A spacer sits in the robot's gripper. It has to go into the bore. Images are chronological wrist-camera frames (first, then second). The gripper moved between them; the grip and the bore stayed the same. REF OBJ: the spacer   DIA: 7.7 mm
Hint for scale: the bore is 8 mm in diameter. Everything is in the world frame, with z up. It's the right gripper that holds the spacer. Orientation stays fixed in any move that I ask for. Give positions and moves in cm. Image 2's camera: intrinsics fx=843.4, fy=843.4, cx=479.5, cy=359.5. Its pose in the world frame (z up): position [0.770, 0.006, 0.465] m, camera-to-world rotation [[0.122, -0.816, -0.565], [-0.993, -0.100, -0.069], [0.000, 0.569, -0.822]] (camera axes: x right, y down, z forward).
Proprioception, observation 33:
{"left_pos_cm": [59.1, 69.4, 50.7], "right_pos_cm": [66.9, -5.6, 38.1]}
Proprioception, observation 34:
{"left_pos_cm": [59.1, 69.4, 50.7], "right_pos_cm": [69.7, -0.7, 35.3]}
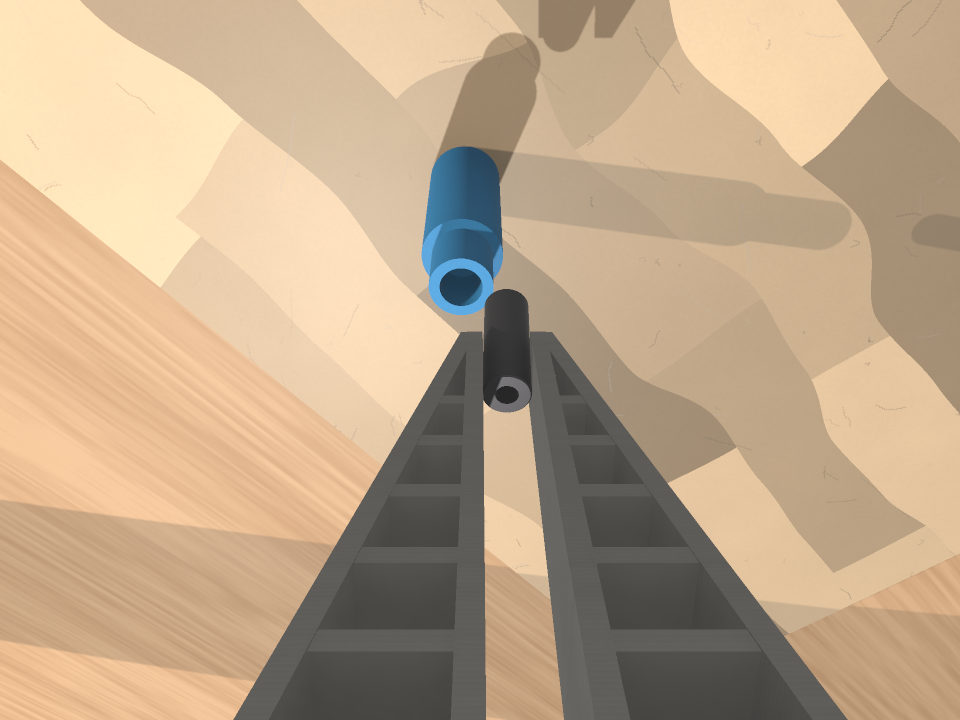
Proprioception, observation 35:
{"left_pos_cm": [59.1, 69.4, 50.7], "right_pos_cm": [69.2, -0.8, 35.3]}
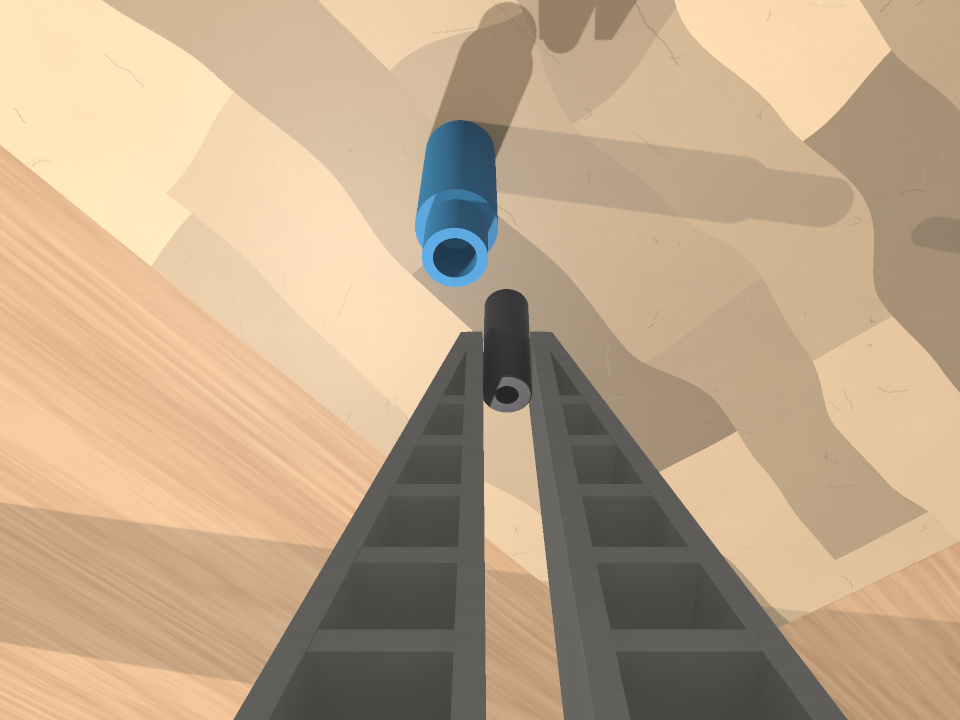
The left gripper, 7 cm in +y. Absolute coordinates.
[59.1, 76.4, 50.7]
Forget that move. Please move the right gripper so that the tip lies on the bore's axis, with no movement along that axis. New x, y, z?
[69.6, 0.2, 35.3]
